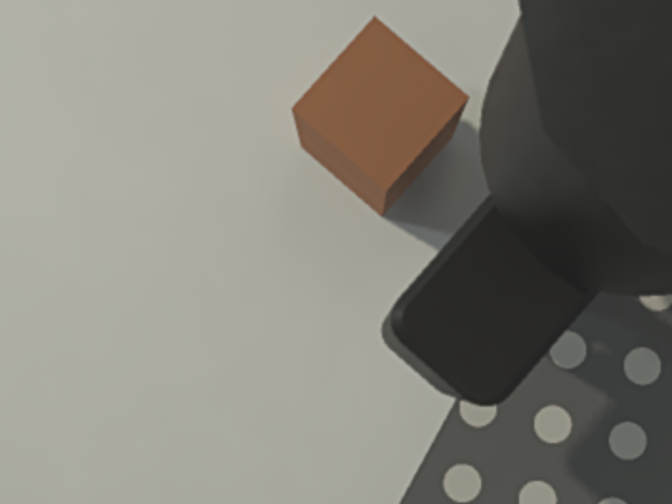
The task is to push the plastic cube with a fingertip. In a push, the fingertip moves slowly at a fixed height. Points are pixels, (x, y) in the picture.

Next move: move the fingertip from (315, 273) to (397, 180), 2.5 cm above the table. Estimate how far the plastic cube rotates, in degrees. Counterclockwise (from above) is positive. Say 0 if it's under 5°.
27
